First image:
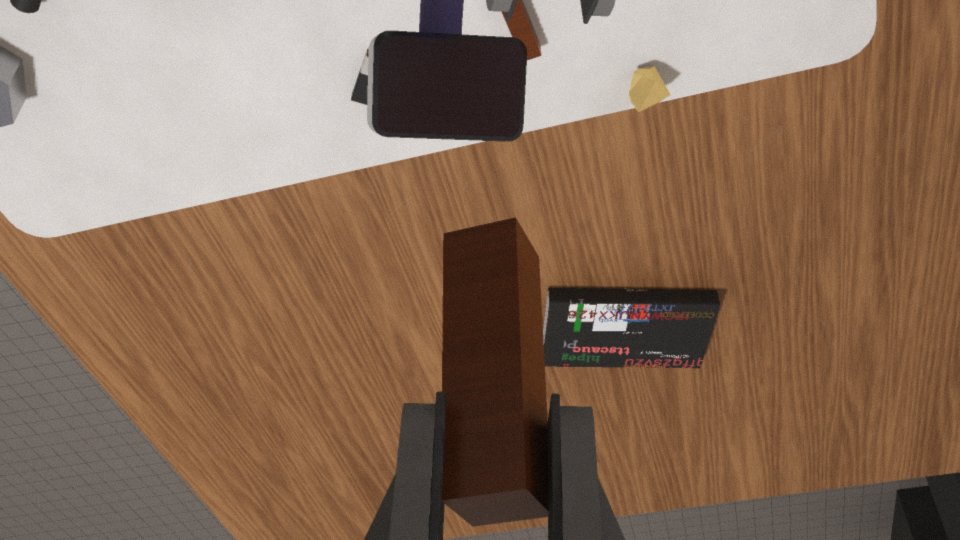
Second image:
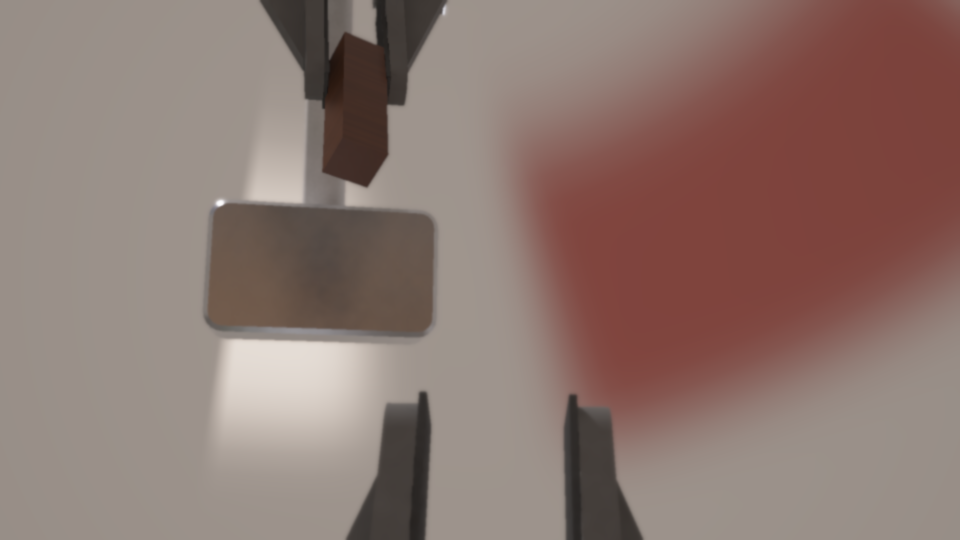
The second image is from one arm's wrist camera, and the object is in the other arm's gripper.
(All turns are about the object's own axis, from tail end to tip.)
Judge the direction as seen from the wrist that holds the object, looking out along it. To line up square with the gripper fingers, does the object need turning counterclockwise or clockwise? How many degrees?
Clockwise, 20°
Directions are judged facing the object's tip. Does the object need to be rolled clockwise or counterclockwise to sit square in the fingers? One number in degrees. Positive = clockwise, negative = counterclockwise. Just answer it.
-20
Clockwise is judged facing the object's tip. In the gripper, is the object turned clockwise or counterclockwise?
Clockwise
